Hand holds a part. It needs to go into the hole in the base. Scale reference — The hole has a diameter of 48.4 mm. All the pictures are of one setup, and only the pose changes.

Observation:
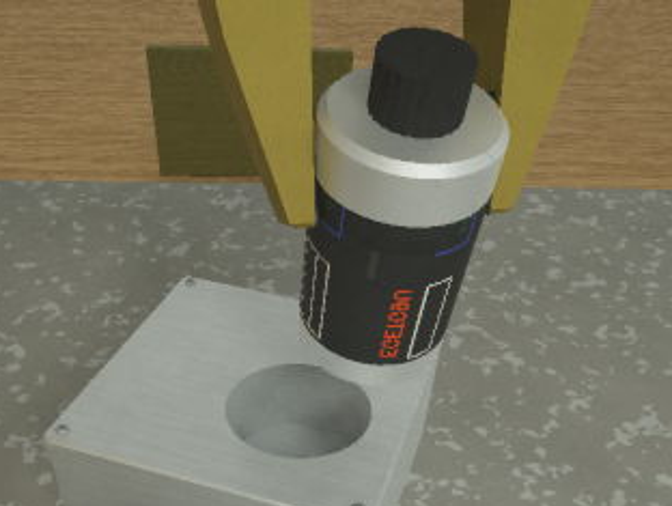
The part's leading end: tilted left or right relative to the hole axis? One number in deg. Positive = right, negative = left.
-3
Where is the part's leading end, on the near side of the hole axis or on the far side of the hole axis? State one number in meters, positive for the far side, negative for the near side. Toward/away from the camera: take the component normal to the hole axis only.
+0.0071

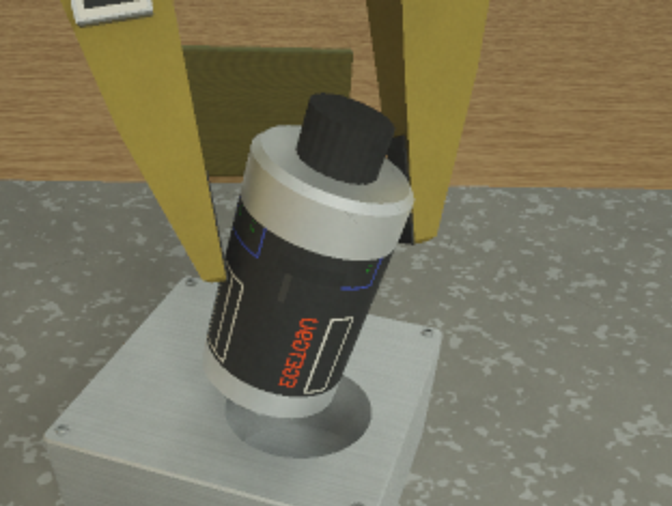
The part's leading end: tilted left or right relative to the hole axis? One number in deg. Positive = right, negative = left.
-15
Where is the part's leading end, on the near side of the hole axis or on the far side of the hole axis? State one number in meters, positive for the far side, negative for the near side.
+0.0048

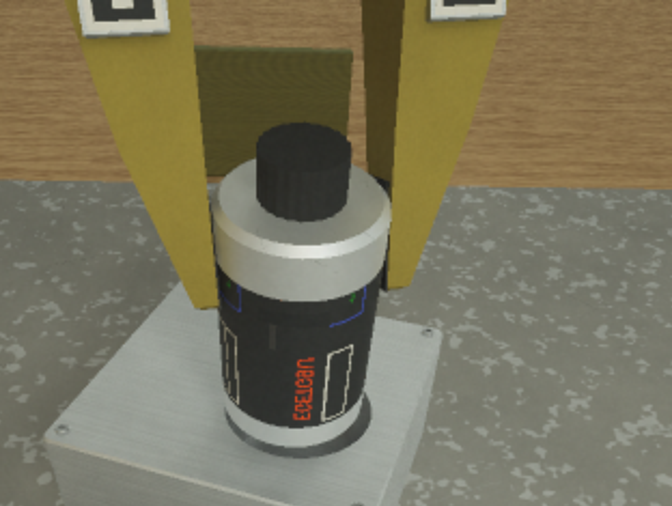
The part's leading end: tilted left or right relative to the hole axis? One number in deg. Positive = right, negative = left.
-1
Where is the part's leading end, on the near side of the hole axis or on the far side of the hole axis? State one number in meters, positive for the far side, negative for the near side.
-0.0019

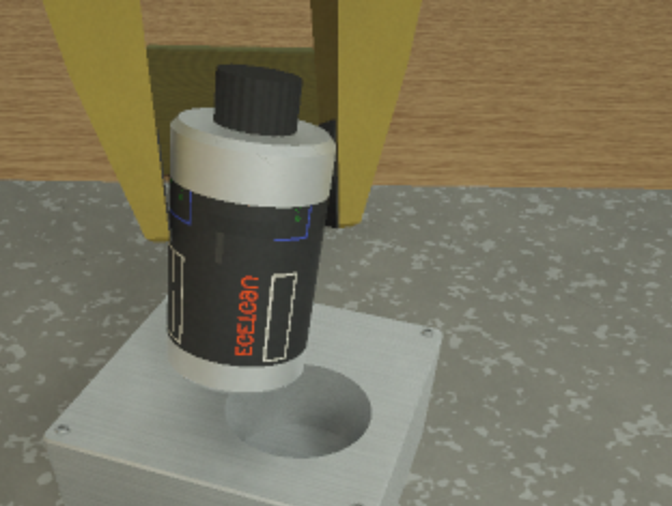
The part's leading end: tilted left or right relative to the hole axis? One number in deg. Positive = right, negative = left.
-6
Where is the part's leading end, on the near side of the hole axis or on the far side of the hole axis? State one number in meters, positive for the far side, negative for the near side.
+0.0091
